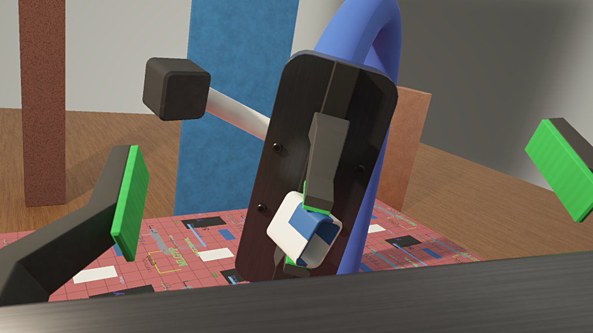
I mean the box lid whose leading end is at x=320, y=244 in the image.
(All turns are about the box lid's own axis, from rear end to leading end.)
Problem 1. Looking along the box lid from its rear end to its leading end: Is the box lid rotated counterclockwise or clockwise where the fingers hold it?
counterclockwise
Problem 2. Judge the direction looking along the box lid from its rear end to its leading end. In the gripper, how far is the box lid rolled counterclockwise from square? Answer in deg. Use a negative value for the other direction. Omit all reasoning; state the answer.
18.2
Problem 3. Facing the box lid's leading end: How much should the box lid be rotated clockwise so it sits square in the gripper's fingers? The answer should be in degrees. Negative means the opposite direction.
-18.2
